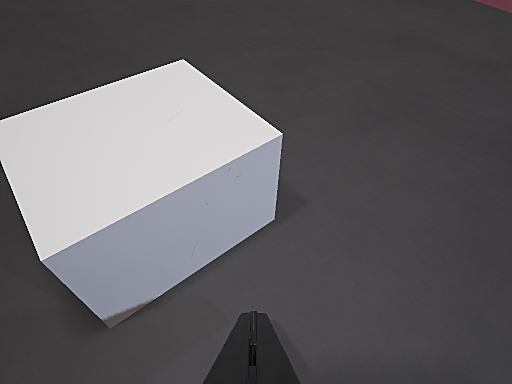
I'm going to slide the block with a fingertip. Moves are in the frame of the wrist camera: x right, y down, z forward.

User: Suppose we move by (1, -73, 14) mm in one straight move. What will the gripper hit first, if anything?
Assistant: The block

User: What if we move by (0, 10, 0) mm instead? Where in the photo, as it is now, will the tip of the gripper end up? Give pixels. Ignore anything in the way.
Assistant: (253, 351)

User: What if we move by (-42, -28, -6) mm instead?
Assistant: (115, 235)

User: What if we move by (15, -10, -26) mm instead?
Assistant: (317, 321)

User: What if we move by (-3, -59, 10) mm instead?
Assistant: (244, 142)
